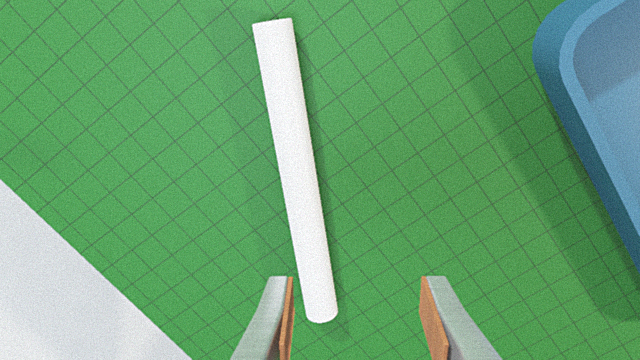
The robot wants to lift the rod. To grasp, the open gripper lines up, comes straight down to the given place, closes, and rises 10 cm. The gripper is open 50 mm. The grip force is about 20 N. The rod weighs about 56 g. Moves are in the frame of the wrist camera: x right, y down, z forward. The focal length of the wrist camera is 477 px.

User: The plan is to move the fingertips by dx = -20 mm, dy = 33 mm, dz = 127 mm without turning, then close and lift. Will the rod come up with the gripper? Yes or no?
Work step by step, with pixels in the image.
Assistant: Open fingertips: [274, 298] and [349, 298]
Their height above the table: 7 mm
Way in: clear.
The fingers overlap it by 14 mm from their tips.
Width at the pads: 22 mm
Once gripped, the pads press on it head-on.
Weight: about 56 g
Center of mass: [300, 183], 85 mm horizontally from the middle of where it's gripped
The pads can hold that.
Answer: Yes

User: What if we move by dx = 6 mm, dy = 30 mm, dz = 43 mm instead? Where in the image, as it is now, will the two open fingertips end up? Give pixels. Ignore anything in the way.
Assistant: [310, 334] and [413, 334]
